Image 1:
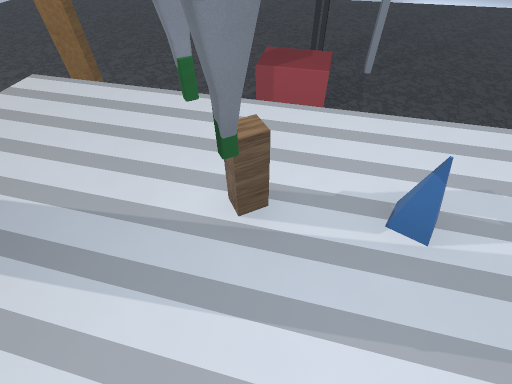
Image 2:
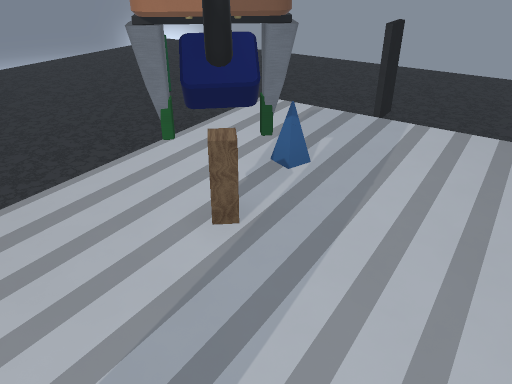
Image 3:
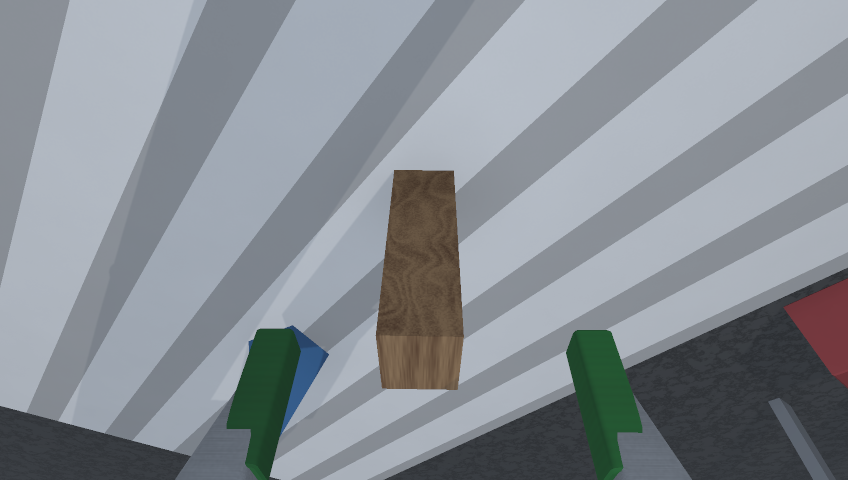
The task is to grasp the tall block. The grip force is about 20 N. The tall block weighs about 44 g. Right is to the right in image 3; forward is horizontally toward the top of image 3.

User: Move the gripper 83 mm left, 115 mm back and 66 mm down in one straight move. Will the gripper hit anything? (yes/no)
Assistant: yes

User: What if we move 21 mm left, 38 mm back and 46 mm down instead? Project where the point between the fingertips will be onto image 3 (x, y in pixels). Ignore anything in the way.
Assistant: [380, 297]

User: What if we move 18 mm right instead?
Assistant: [500, 341]
